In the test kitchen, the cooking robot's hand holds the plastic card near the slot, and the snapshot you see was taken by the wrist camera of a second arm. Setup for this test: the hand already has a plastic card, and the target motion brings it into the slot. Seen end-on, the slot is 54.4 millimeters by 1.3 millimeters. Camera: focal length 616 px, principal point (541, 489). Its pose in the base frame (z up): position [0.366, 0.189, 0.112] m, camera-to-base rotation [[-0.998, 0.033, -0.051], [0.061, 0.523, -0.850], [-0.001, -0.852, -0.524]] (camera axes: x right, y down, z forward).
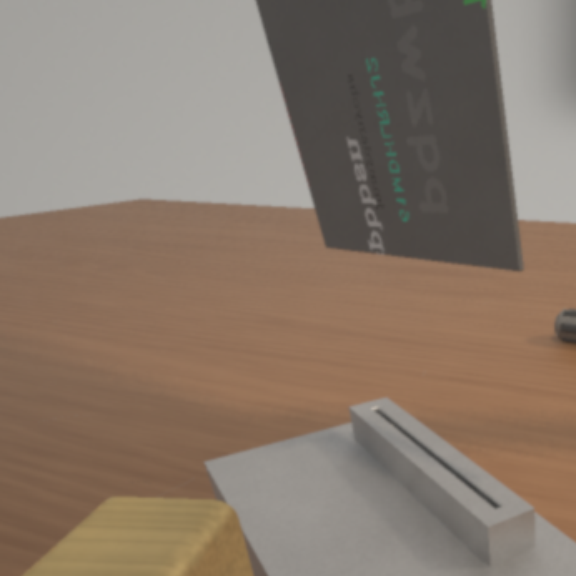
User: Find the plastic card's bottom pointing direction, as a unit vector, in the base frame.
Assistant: [-0.11, -0.02, -0.99]

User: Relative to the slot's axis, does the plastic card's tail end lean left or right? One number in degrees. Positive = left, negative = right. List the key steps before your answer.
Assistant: Bottom at (409, 257)
30 mm back along its center line: (362, 41)
If it were straight, that would be at (386, 40)
The difference has a component of 23.5 px left
At about 7.11 px/mm, that's 23.5 / 7.11 = 3.3 mm
Its tail end leans asin(3.3 / 30) = 6° that way, so its bottom points right
Final answer: +6

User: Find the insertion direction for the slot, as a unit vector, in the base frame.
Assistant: [0.00, 0.00, -1.00]

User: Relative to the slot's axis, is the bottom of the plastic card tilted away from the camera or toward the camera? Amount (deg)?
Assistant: 0 degrees

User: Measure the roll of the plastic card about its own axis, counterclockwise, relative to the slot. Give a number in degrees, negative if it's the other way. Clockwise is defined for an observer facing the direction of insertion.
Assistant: +10

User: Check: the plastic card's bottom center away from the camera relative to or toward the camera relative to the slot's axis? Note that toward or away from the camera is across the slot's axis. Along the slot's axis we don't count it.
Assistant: toward

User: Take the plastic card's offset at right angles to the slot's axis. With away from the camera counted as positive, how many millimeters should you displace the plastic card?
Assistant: 5.5 mm

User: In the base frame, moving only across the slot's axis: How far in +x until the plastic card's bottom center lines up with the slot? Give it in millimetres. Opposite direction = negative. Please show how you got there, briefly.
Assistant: Move right ≈ -0.4 mm, along [-0.99, -0.14, 0.00]
Move away from the camera ≈ 5.5 mm, along [0.14, -0.99, 0.00]
x: -0.4 × -0.99 + 5.5 × 0.14 = 1.2 mm
Final answer: +1.2
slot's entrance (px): (428, 450)
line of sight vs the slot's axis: 63 degrees
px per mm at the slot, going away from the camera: 2.2
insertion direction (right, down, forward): [0.00, 0.85, 0.52]
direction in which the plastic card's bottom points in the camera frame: [0.11, 0.83, 0.54]

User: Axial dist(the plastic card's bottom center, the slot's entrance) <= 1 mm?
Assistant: no
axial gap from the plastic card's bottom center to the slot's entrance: 39.8 mm
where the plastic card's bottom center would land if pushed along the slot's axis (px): (431, 462)
